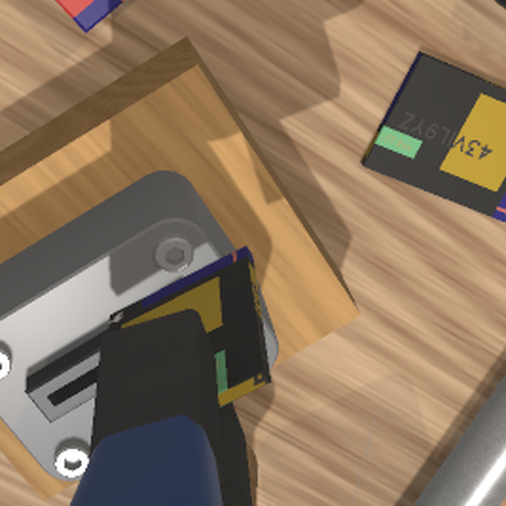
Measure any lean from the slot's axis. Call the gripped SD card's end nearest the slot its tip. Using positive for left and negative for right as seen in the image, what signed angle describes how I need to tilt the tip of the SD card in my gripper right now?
5°
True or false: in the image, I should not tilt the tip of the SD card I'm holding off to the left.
False
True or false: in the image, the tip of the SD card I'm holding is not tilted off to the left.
True
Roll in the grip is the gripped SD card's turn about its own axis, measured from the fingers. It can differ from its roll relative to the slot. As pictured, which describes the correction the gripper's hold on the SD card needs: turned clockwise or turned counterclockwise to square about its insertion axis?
It needs to be turned clockwise.
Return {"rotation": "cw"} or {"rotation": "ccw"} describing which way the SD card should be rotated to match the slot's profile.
{"rotation": "ccw"}
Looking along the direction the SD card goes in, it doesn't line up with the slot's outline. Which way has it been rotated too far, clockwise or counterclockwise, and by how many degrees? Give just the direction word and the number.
clockwise 2
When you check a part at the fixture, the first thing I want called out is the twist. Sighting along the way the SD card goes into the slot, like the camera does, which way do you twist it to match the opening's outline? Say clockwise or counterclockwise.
counterclockwise
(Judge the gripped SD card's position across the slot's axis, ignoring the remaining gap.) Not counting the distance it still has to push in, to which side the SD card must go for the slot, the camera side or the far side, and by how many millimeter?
To the far side, 12.7 mm.
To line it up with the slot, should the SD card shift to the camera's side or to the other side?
the other side
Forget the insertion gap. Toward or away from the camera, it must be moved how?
Away from the camera
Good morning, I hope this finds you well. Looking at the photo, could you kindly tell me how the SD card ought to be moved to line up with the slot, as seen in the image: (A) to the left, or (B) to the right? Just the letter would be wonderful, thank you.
A
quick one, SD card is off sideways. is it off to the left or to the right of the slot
to the right
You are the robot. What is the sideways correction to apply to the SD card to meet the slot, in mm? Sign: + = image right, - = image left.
-11.6 mm
